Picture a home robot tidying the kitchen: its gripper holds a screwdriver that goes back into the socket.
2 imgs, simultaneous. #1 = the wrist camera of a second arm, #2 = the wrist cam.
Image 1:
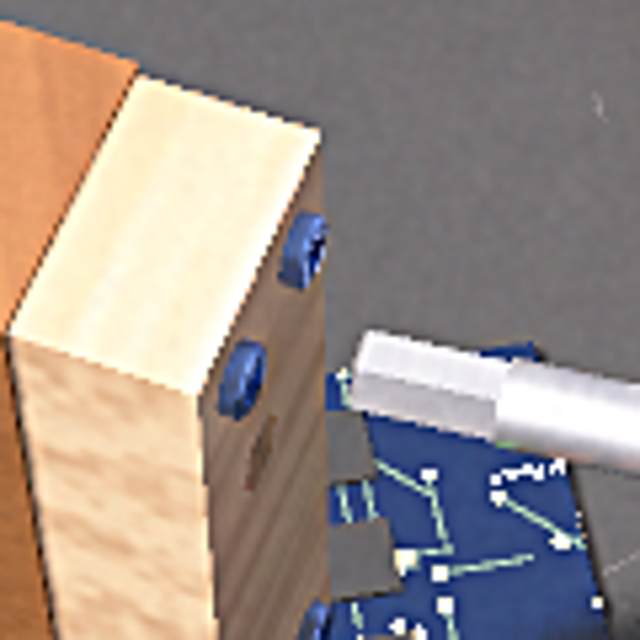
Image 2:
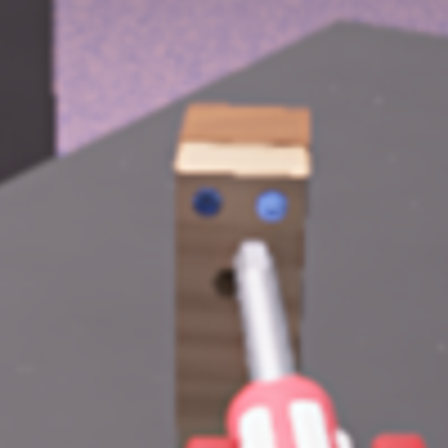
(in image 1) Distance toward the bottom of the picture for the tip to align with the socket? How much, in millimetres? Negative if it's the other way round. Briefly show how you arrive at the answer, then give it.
Tip at [358, 369], socket at [260, 453]
Gap along the axis ≈ 5.6 mm
Pushed straight in, it lands at [280, 344]
Its miss has a component of 109.9 px toward the top of the picture
Scale that way ≈ 14.87 px/mm
Offset = 109.9 / 14.87 = 7.4 mm
So: 7.4

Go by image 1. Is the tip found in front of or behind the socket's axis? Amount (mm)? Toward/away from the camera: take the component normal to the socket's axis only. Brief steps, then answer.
Image 1: tip at [358, 369], socket at [260, 453]
Image 2: tip at [253, 258], socket at [229, 283]
Let g be the gap along the axis, d the offset away from image 1's camera, and s the offset downward in image 1
s ≈ -7.4 mm
In image 1 it looks 4.5 mm out along the axis: 0.98 g + 0.22 d = 4.5
In image 2 it looks -4.6 mm out along the axis: 0.44 g + 0.73 d + 0.53 s = -4.6
Solving: g = 5.6 mm, d = -4.3 mm
So: in front, 4.3 mm

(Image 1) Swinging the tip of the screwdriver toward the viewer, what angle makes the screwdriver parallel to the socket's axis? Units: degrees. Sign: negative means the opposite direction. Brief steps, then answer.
If it were straight, the screwdriver would be seen about 79° from end-on
It's seen about 82° from end-on
Its back end leans 82 - 79 = 3° away from the viewer, so its tip points toward the viewer
So: -3

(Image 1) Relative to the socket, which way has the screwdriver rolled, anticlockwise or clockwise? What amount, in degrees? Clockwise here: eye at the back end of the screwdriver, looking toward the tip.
Can't tell exactly from this view: somewhere between 15° clockwise and 13° anticlockwise. A closer look or another angle would help.
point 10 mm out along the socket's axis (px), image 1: [397, 498]
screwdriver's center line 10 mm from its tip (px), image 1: [503, 401]
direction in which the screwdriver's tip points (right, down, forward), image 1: [-0.97, -0.23, 0.08]
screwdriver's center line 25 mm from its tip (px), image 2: [265, 329]
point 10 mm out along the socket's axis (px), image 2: [226, 310]
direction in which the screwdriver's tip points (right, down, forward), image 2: [-0.11, -0.26, 0.96]
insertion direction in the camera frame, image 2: [-0.01, -0.26, 0.97]
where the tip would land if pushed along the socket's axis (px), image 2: [254, 244]
